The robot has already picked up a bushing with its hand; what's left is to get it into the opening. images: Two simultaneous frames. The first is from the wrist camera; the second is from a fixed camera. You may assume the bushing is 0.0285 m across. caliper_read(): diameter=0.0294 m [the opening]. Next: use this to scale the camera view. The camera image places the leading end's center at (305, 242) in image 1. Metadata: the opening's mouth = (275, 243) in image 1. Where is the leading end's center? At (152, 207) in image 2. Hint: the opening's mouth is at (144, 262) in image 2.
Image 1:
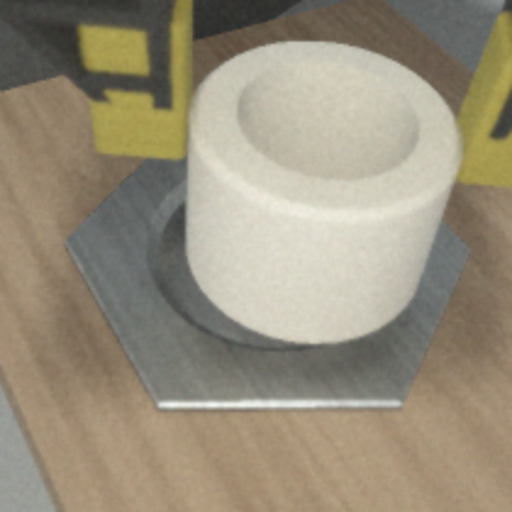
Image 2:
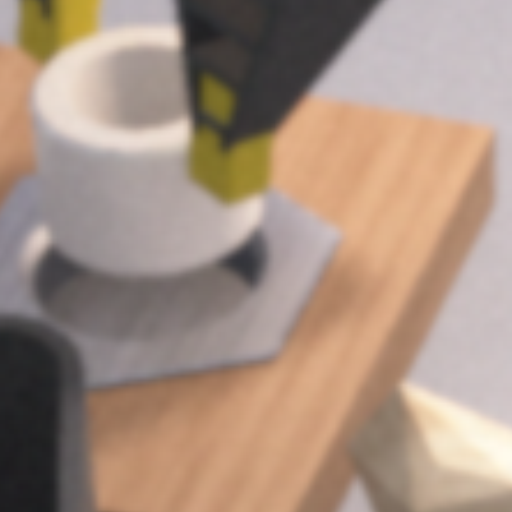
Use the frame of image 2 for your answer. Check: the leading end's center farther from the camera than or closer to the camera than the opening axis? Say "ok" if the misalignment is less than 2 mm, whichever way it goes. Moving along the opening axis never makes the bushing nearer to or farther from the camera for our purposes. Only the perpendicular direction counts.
Farther

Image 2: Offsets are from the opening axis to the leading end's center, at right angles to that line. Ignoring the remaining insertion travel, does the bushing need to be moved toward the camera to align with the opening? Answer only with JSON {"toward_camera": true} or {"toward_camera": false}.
{"toward_camera": true}

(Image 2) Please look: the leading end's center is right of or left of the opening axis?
Right
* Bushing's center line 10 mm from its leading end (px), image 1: (316, 184)
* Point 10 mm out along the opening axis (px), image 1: (282, 188)
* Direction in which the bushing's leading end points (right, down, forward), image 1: [-0.13, 0.72, 0.68]
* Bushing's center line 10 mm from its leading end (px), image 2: (147, 147)
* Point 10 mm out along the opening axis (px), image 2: (139, 203)
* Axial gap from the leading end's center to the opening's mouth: 5.1 mm
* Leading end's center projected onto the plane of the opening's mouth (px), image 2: (154, 237)
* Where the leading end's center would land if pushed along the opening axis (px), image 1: (301, 269)
